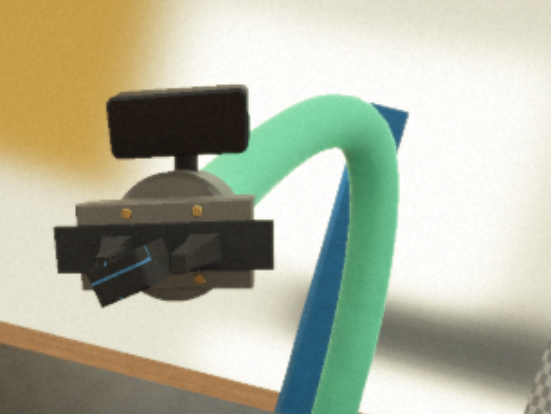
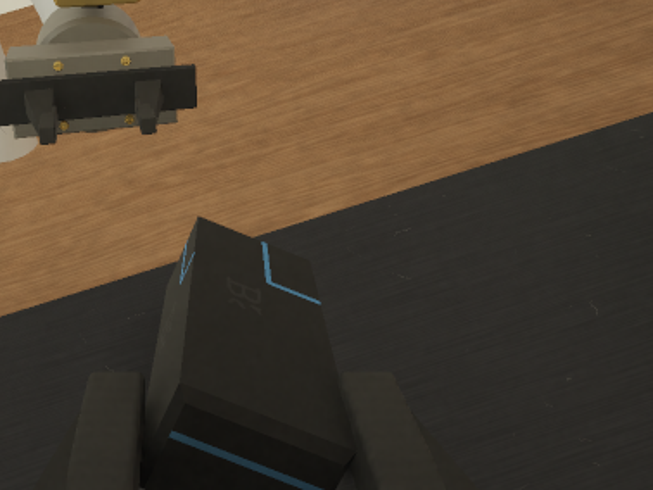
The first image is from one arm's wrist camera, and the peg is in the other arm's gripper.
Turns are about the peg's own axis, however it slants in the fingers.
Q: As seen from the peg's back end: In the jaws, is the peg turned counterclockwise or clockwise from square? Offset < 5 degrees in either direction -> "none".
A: clockwise
